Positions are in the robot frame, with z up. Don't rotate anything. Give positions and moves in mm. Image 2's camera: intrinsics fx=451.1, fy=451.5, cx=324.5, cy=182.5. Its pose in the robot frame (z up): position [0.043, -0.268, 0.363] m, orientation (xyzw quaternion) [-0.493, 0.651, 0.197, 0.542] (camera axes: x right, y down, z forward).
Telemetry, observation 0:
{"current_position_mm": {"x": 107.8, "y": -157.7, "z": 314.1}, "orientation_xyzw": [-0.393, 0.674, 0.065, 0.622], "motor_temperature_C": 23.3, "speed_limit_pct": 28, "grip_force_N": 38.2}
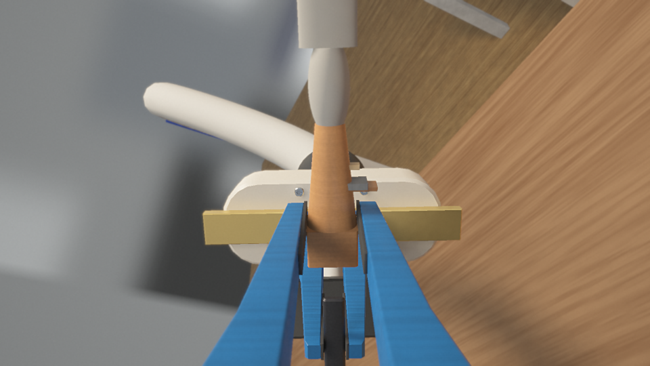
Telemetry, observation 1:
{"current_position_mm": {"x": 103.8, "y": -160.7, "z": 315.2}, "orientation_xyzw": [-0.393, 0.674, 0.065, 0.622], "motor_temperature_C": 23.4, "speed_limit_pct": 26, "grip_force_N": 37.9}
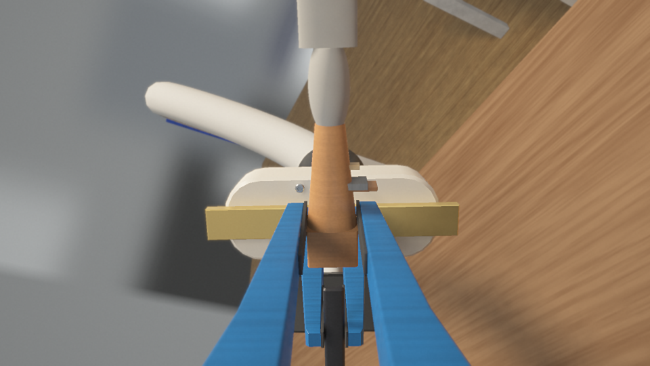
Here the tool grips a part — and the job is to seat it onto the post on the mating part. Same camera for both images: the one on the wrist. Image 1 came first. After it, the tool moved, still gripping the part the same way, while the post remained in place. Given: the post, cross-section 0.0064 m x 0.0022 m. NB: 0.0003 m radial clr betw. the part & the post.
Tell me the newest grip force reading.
37.9 N

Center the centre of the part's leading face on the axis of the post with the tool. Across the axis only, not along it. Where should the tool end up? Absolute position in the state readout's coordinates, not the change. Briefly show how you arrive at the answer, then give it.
Now at {"x": 103.8, "y": -160.7, "z": 315.2}
Move by {"x": 0.1, "y": 0.0, "z": 0.0}
x: 103.8 + 0.1 = 103.9
y: -160.7 + 0.0 = -160.7
z: 315.2 + 0.0 = 315.2
Answer: {"x": 103.9, "y": -160.7, "z": 315.2}
